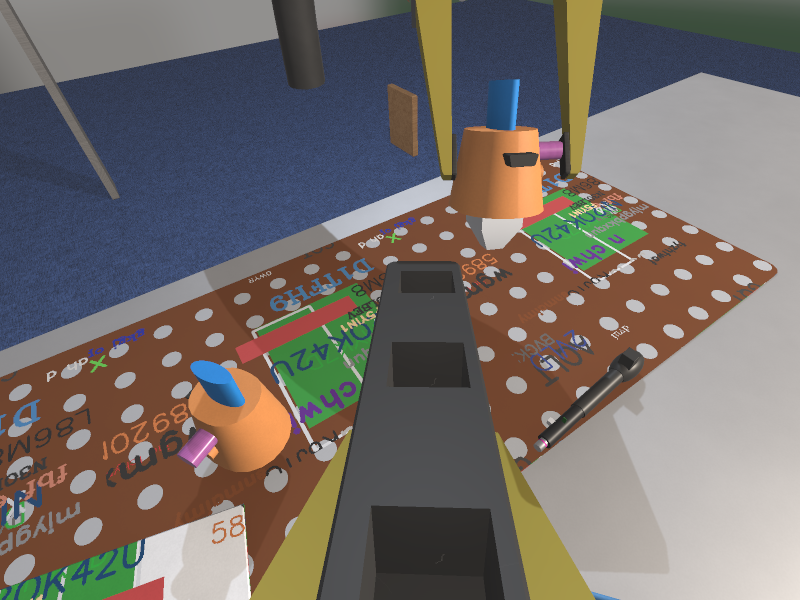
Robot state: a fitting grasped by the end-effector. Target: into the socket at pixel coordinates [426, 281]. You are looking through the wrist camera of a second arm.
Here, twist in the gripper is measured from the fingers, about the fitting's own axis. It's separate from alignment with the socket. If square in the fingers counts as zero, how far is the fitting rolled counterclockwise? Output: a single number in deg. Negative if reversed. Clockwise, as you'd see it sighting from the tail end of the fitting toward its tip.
16

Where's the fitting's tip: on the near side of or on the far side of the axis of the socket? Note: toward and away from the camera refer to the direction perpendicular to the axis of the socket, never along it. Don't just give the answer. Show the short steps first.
Tip at (491, 246), socket at (426, 281)
Gap along the axis ≈ 0.1 mm
Pushed straight in, it lands at (491, 246)
Its miss has a component of 36.4 px to the far side
Scale that way ≈ 0.86 px/mm
Offset = 36.4 / 0.86 = 42.3 mm
So: Far side

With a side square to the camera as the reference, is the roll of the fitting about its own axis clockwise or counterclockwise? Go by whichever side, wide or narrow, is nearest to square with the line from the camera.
Counterclockwise

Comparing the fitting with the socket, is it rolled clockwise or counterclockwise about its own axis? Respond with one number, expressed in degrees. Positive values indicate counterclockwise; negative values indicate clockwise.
16

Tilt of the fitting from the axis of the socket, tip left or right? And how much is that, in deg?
0°
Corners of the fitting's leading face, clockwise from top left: (480, 244), (495, 243), (502, 248), (486, 250)
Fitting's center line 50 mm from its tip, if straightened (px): (499, 130)
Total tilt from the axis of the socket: 0°
